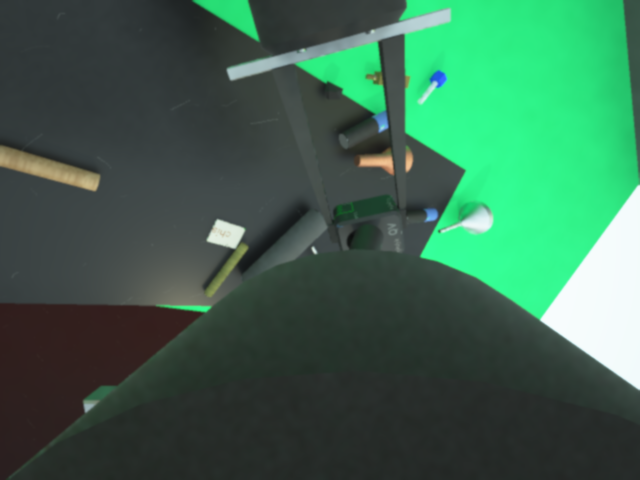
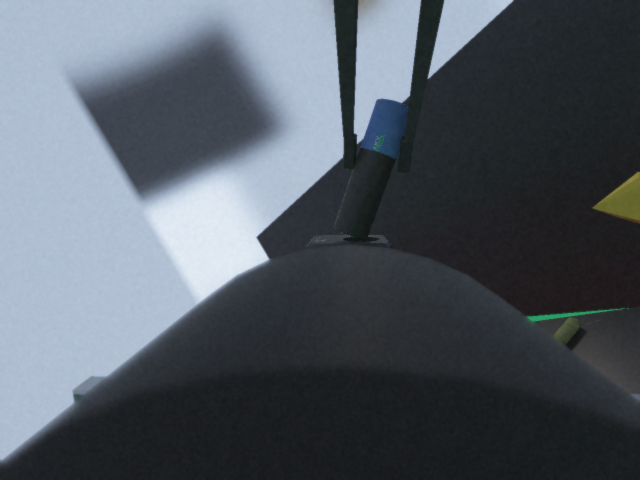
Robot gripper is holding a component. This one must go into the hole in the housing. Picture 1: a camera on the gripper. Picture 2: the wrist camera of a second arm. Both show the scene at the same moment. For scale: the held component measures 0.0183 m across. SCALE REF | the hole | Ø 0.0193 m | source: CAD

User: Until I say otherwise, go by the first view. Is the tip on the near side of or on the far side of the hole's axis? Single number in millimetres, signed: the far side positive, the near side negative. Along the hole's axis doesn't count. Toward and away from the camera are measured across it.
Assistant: -5

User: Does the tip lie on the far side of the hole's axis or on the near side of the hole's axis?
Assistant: Near side

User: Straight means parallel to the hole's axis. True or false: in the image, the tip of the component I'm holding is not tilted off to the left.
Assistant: True

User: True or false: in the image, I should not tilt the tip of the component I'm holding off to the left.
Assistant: False
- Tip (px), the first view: [369, 236]
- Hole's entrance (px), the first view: [360, 240]
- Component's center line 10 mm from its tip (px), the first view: [366, 245]
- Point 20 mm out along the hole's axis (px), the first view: [365, 259]
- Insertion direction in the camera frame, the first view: [-0.03, -0.56, 0.83]
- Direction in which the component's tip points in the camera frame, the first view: [0.30, -0.57, 0.76]
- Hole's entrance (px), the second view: [361, 239]
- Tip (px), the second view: [350, 233]
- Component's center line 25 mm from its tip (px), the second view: [366, 186]
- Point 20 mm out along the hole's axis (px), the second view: [361, 201]
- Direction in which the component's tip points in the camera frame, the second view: [-0.31, 0.93, 0.19]
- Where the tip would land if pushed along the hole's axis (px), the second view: [350, 240]
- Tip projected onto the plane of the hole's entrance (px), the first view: [368, 232]

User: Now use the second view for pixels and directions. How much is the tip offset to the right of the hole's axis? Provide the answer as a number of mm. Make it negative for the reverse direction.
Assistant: -6

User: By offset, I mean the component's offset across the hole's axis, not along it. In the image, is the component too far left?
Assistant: Yes
